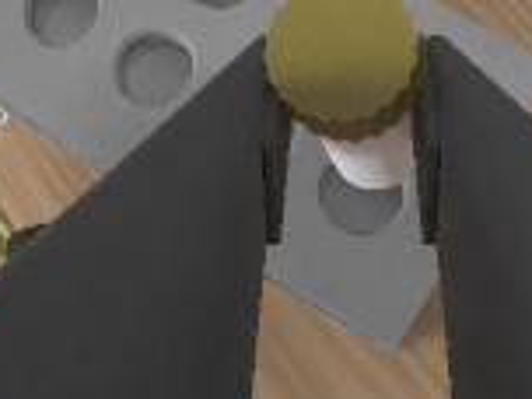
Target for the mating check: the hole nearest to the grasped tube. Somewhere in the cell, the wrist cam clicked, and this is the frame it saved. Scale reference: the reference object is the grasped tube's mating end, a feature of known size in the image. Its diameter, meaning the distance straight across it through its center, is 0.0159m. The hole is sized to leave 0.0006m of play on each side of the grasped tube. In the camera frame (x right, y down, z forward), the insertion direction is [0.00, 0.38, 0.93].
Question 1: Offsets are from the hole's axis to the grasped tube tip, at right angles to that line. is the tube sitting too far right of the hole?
yes
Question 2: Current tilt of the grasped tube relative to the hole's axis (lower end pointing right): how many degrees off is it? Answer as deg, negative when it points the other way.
+6
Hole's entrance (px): (363, 190)
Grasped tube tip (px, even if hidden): (376, 147)
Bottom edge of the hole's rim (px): (363, 230)
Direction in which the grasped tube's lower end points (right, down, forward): [0.11, 0.36, 0.93]
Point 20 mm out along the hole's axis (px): (364, 168)
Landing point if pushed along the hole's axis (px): (372, 186)
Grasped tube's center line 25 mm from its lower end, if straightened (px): (379, 105)
